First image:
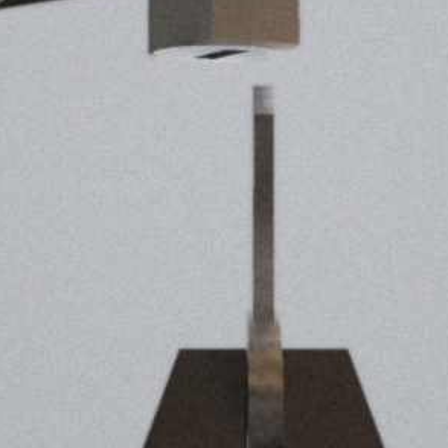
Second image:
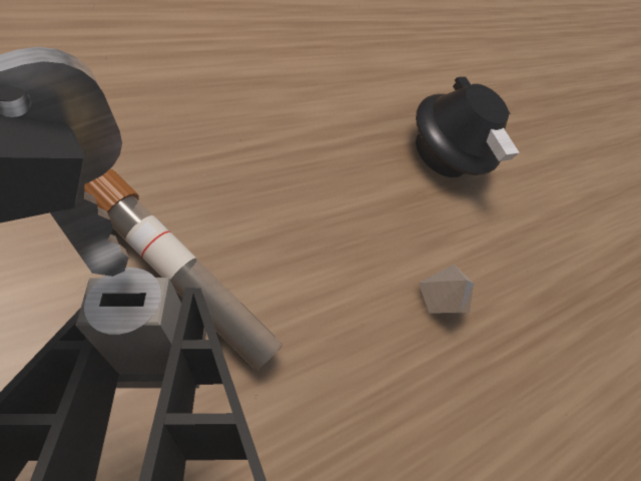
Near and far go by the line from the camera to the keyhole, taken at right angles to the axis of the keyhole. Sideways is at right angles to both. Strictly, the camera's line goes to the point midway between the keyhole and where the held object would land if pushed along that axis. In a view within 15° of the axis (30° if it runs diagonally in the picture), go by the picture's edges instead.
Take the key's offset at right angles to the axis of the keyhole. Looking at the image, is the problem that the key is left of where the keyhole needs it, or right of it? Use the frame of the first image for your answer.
It's right of it.

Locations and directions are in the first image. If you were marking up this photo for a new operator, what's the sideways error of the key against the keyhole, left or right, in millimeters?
Right, 4.2 mm

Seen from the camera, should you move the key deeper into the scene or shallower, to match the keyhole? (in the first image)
Shallower

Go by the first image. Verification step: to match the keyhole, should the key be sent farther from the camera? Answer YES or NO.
NO

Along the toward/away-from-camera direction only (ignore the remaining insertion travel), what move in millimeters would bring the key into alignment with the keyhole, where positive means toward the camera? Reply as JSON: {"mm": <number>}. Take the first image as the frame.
{"mm": 1.2}
